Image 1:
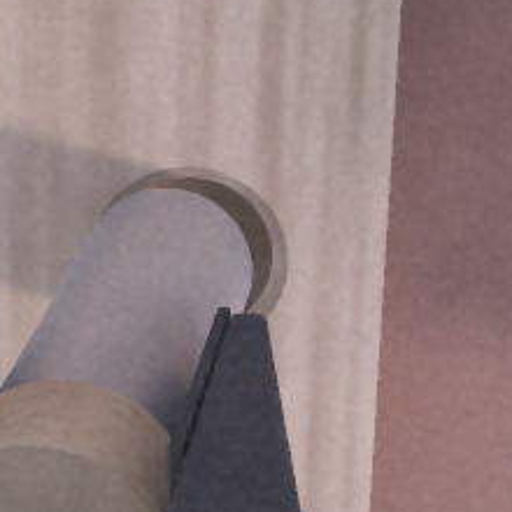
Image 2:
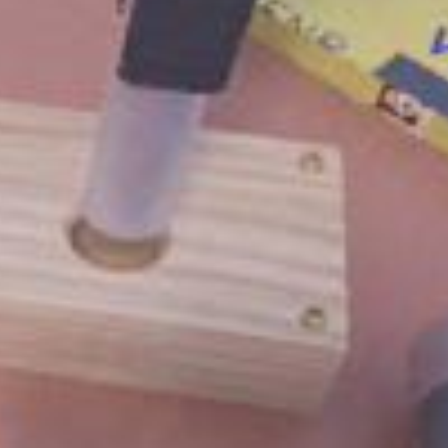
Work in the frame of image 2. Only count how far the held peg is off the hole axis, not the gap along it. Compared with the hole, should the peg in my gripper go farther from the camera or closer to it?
It should go closer to the camera.

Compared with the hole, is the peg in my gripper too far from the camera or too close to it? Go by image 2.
It's too far from the camera.

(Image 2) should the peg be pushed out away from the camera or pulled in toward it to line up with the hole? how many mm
pulled in toward the camera, 1.7 mm

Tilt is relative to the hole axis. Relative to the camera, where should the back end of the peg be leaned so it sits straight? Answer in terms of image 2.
Toward the camera

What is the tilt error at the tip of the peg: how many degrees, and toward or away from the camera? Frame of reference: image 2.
6° toward the camera

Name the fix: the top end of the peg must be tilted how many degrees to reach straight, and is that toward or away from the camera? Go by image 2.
6 degrees toward the camera
